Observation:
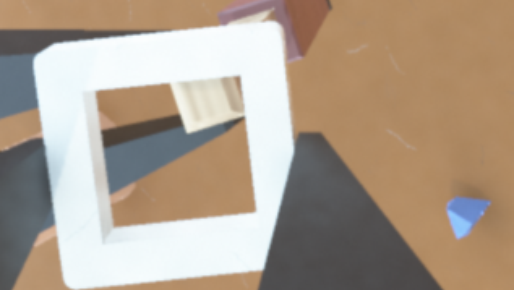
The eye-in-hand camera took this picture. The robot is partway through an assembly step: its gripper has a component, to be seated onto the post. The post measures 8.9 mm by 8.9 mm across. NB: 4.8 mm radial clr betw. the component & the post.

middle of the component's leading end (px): x=179, y=147
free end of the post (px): x=204, y=97
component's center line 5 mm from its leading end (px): x=171, y=160
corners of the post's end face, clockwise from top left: x=178, y=83, x=217, y=71, x=230, y=110, x=191, y=122
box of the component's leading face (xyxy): [46, 20, 308, 271]
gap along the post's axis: 17.7 mm
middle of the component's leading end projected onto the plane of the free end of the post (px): x=208, y=111
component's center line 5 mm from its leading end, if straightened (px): x=169, y=159
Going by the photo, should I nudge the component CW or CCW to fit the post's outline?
Nudge it 12° CCW.
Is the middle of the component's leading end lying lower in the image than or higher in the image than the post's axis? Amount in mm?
lower, 2.1 mm
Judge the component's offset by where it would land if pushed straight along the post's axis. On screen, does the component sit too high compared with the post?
No
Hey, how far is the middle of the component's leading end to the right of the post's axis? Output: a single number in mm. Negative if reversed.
+0.6
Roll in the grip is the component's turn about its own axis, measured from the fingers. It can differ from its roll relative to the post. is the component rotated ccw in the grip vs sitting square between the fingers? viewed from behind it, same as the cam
yes
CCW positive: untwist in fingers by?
-5°
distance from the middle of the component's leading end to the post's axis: 2.2 mm
